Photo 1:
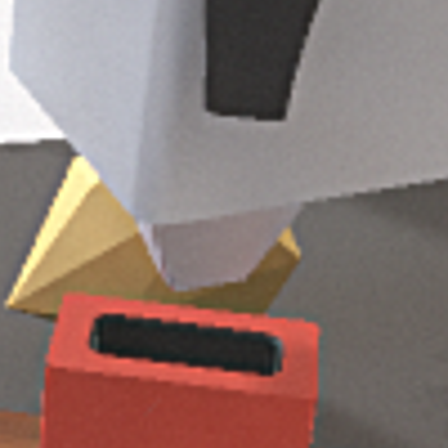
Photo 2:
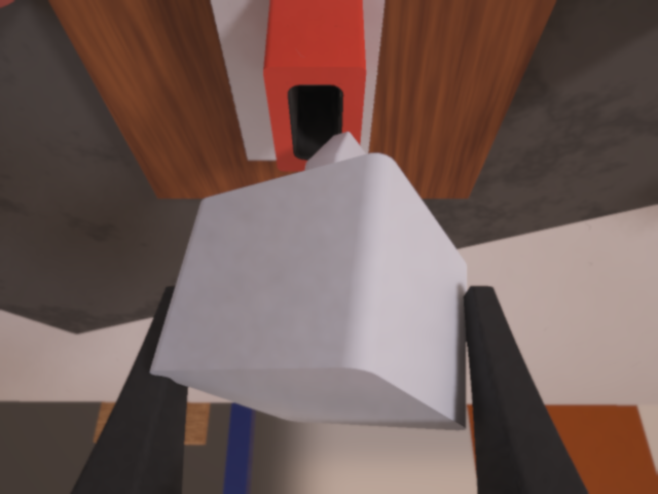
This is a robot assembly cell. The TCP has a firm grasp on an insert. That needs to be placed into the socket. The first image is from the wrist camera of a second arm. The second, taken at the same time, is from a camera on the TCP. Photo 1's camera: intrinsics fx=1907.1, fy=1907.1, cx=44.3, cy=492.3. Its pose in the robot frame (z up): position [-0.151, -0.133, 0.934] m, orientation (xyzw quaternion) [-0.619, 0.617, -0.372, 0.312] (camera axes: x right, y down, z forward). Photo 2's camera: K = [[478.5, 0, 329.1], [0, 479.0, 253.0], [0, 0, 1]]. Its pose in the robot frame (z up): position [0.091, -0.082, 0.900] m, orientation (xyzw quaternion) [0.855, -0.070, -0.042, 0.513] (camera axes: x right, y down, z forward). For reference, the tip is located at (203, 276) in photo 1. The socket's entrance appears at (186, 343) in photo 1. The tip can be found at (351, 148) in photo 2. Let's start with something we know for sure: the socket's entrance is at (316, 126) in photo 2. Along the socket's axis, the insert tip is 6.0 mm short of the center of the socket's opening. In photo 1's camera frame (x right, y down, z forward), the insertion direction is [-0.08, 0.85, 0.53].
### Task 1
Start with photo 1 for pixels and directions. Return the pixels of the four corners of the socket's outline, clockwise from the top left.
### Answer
(99, 313), (279, 336), (277, 375), (90, 351)
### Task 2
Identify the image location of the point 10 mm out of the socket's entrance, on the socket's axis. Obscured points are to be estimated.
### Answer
(195, 275)
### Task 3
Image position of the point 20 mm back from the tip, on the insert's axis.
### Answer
(223, 146)
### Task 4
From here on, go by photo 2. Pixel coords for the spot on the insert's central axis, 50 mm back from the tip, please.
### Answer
(323, 352)
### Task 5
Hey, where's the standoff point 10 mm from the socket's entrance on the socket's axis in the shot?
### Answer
(315, 158)
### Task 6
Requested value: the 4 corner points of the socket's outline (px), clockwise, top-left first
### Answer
(289, 86), (340, 86), (338, 158), (296, 158)
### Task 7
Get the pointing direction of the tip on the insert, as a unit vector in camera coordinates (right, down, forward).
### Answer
[0.13, -0.88, 0.45]
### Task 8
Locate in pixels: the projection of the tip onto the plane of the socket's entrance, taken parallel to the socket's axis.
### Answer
(351, 129)
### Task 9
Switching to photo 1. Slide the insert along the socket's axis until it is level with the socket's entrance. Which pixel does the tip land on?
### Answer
(198, 316)
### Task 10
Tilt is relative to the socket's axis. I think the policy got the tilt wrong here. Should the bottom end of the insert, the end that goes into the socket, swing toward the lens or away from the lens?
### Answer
toward
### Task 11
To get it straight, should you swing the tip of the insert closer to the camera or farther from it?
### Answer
closer
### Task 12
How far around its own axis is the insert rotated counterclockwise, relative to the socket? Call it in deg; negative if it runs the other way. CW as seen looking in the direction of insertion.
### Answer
31.1
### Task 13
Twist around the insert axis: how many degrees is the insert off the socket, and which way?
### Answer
31.1°, counterclockwise
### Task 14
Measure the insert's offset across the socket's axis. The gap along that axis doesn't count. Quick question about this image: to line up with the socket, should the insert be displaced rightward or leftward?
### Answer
It should be displaced leftward.
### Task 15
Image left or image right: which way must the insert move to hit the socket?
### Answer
Image left
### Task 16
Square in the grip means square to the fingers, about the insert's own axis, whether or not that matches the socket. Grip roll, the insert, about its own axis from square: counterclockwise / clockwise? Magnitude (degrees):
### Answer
counterclockwise, 31.2°
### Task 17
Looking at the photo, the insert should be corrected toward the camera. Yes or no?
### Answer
Yes
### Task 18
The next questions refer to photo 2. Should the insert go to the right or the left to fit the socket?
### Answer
It should go to the left.
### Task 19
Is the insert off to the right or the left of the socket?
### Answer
It's off to the right.
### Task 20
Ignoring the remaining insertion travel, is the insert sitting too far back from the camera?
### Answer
Yes.
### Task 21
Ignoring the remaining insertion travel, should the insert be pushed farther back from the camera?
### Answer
No.
